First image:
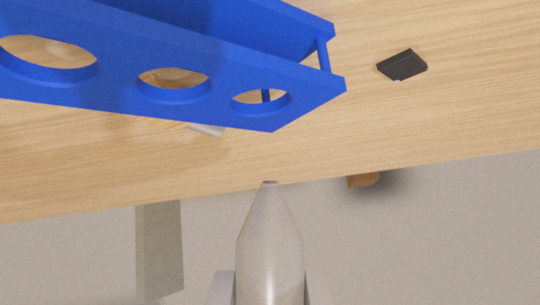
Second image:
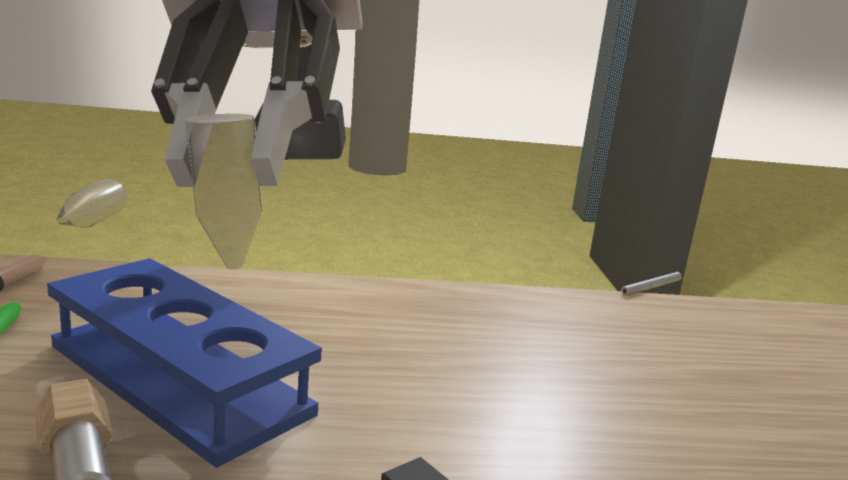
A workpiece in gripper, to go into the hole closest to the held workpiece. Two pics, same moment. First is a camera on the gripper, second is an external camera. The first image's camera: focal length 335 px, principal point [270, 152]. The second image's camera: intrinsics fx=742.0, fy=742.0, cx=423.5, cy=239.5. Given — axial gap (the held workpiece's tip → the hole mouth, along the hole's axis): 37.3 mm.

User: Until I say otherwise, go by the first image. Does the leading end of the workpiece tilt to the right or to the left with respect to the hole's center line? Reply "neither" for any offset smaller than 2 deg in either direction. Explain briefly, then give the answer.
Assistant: Leading end at [270, 182]
30 mm back along its center line: [270, 253]
If it were straight, that would be at [278, 253]
The difference has a component of 8.7 px to the left
At about 2.43 px/mm, that's 8.7 / 2.43 = 3.6 mm
Its tail end leans asin(3.6 / 30) = 7° that way, so its leading end points to the right
Answer: Right

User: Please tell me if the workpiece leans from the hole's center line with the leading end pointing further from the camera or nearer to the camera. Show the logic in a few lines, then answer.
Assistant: If it were straight, the workpiece would be seen about 79° from end-on
It's seen about 77° from end-on
Its tail end leans 79 - 77 = 2° nearer to the camera, so its leading end points further from the camera
Answer: Further

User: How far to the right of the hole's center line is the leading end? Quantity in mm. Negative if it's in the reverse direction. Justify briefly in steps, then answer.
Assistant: Leading end at [270, 182], hole at [260, 104]
Gap along the axis ≈ 37.3 mm
Pushed straight in, it lands at [260, 104]
Its miss has a component of 0.1 px to the left
Scale that way ≈ 2.14 px/mm
Offset = 0.1 / 2.14 = 0.0 mm
Answer: 0.0

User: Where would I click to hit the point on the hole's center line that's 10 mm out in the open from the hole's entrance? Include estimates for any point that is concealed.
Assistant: [262, 124]

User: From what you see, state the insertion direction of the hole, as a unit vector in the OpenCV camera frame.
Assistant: [-0.12, -0.96, 0.27]

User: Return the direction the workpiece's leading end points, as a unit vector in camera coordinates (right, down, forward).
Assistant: [0.00, -0.95, 0.31]

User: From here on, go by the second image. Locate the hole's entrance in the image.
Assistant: [233, 342]

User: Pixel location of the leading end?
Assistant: [234, 266]

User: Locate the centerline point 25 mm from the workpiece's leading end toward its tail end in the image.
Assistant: [229, 212]

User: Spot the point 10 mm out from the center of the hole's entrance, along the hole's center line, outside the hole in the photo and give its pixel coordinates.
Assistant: [233, 322]

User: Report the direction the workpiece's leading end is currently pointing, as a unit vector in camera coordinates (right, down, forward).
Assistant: [0.02, 0.96, 0.29]

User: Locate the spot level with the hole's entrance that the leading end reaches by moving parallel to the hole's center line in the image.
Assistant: [233, 341]
